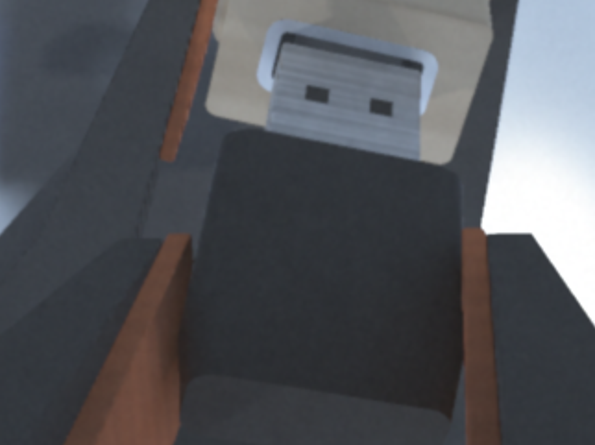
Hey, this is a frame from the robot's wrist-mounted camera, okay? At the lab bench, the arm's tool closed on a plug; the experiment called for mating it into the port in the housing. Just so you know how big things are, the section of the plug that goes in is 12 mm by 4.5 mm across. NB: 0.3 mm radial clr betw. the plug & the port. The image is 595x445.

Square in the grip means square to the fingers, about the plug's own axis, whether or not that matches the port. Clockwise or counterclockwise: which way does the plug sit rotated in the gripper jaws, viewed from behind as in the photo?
Clockwise
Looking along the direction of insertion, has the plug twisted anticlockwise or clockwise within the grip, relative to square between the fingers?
clockwise
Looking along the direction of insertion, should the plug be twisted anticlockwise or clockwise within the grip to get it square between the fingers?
anticlockwise
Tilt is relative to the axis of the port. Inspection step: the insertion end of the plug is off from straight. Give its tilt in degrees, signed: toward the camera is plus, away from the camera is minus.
9.6°
